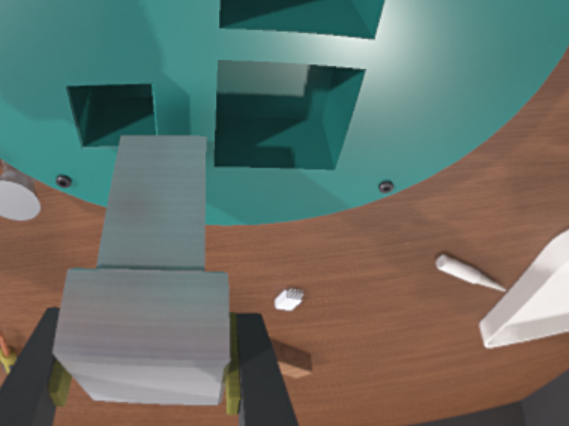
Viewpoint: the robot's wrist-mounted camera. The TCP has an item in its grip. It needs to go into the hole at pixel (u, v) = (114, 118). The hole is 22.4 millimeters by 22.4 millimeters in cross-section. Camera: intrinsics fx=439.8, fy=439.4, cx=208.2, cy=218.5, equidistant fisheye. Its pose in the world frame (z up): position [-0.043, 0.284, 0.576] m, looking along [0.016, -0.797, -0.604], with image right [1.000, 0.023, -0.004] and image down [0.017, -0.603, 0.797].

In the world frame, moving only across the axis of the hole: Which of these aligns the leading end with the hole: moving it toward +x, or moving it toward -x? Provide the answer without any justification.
-x

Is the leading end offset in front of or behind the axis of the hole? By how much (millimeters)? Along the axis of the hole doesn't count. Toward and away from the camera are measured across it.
4.5 mm behind

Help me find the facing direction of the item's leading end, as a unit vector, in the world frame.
[0.00, 0.00, -1.00]

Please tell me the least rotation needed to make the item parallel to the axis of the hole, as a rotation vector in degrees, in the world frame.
[0, 0, 0]

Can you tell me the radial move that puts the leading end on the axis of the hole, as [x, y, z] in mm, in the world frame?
[-14.7, 7.7, 0.0]

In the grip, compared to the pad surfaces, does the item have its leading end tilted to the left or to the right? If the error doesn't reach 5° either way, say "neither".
neither

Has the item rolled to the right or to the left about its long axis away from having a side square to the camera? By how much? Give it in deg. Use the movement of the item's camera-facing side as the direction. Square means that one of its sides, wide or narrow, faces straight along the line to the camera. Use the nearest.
7° left
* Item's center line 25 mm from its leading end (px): [158, 239]
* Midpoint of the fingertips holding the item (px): [152, 318]
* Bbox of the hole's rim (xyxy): [68, 85, 157, 148]
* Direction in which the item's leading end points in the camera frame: [0.00, -0.80, 0.60]
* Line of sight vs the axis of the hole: 41°
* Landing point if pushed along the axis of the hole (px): [168, 139]
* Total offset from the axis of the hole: 16.6 mm
